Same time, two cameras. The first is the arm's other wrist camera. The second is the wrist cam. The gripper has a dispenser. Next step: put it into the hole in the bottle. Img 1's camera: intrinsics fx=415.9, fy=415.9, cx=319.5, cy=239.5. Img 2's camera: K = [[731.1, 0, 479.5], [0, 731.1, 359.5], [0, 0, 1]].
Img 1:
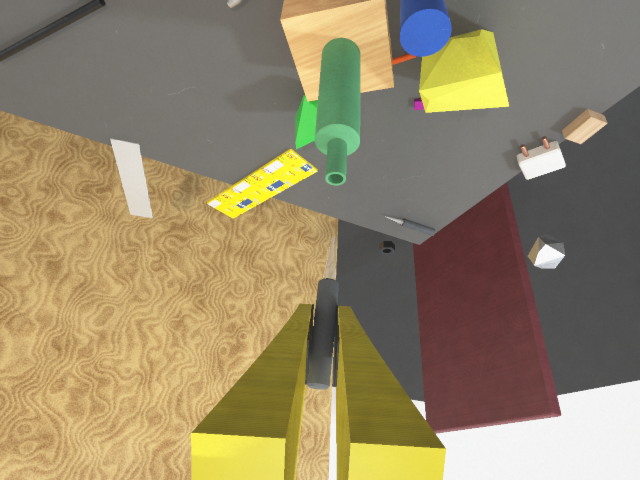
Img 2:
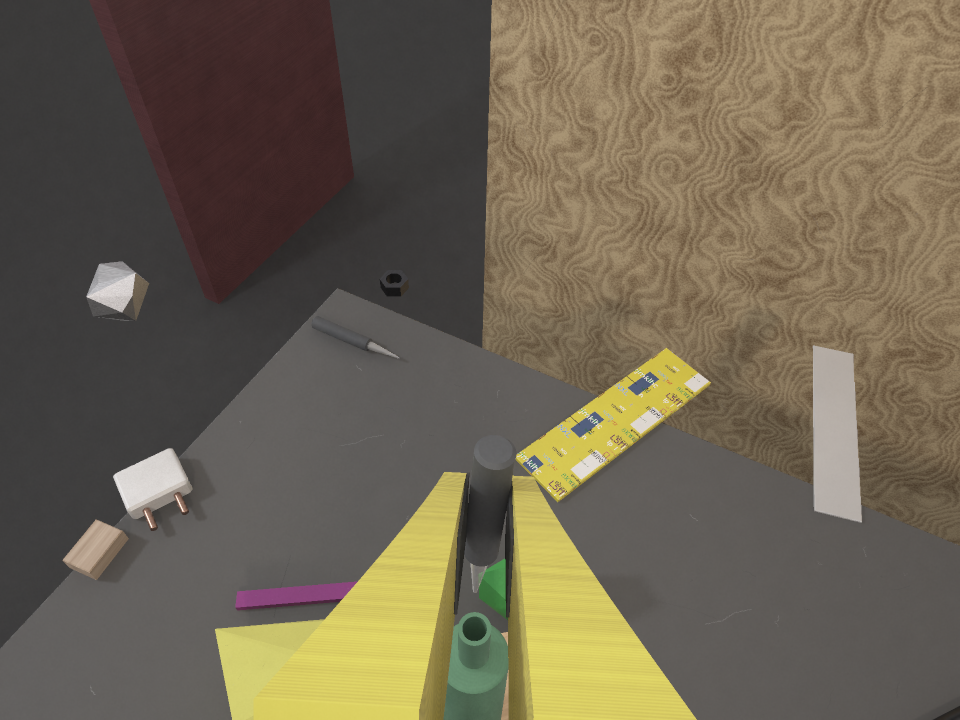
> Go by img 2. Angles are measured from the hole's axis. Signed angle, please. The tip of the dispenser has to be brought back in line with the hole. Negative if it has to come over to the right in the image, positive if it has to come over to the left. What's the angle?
-3°
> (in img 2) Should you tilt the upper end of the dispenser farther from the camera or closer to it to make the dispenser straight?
closer
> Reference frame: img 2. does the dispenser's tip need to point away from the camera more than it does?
yes
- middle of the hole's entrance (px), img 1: (335, 178)
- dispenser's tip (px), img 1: (333, 236)
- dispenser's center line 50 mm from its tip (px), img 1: (323, 333)
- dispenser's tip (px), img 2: (475, 591)
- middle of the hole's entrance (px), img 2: (474, 628)
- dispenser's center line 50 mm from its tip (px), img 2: (487, 503)
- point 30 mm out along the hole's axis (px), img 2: (475, 595)
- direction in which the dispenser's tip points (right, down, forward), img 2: [-0.07, 0.68, 0.73]
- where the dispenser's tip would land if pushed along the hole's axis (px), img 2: (473, 636)
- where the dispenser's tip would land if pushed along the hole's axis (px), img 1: (336, 175)
